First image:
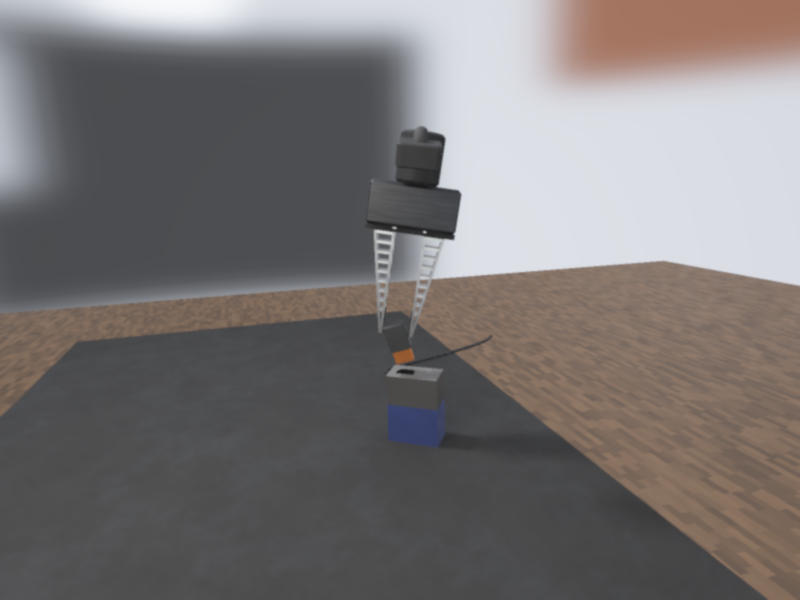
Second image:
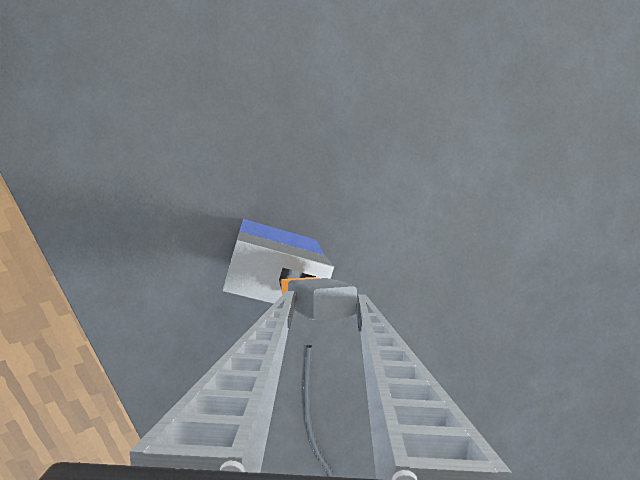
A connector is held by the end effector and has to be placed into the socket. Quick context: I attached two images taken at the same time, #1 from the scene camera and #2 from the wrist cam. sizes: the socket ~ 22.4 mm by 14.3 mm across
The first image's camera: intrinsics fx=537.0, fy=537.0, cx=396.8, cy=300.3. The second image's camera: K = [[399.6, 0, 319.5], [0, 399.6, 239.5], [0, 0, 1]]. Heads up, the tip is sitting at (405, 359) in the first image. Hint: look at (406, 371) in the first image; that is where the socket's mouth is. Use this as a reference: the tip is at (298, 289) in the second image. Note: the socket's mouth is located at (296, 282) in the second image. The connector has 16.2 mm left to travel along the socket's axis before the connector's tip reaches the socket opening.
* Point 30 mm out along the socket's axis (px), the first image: (404, 349)
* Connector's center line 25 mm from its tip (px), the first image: (399, 342)
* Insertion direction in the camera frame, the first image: [0.05, 0.95, 0.29]
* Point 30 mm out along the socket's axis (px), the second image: (301, 296)
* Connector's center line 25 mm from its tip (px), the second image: (314, 295)
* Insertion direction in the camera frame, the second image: [-0.15, -0.16, 0.98]
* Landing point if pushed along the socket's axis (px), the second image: (296, 282)
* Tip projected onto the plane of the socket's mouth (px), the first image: (406, 371)
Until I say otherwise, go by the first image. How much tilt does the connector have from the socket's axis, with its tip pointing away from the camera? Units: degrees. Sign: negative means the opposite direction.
+7
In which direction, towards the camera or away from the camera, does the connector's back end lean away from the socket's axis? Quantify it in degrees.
Towards, 7 degrees
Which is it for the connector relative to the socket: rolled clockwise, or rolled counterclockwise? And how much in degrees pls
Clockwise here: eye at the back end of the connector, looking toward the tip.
Counterclockwise, 15 degrees
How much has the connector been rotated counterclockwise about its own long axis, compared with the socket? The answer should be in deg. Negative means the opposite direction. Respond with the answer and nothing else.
+15
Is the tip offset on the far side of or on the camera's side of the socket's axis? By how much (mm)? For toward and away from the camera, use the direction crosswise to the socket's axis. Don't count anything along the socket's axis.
0 mm
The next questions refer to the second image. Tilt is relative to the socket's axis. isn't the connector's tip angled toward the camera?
no
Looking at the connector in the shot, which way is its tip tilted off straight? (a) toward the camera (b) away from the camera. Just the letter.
b
